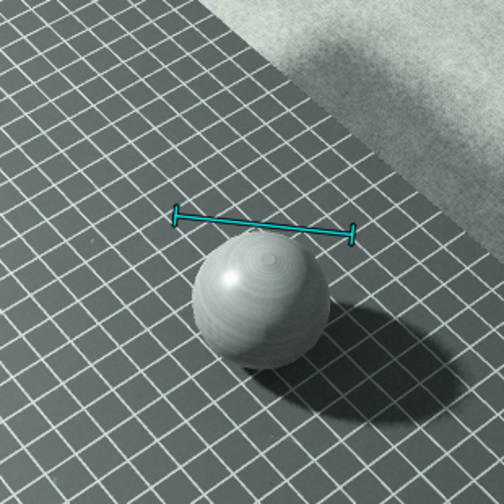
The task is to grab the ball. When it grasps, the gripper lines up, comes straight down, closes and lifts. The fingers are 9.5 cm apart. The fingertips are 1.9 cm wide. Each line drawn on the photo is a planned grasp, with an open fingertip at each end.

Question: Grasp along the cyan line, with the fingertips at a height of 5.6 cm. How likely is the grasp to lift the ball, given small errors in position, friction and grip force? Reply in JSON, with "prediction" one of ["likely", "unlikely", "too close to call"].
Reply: {"prediction": "unlikely"}
